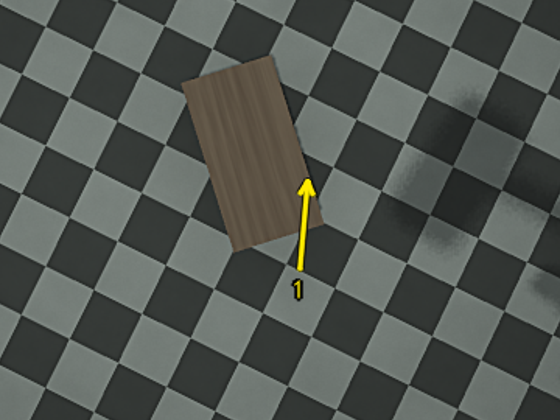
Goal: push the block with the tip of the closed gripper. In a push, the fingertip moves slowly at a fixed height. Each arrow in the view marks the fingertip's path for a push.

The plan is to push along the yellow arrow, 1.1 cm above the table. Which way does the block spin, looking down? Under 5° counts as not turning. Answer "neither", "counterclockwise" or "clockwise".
counterclockwise

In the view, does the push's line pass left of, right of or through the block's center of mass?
Right of it

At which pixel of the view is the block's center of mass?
(250, 152)

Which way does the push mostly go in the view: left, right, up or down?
up

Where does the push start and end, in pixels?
From (300, 268) to (307, 181)
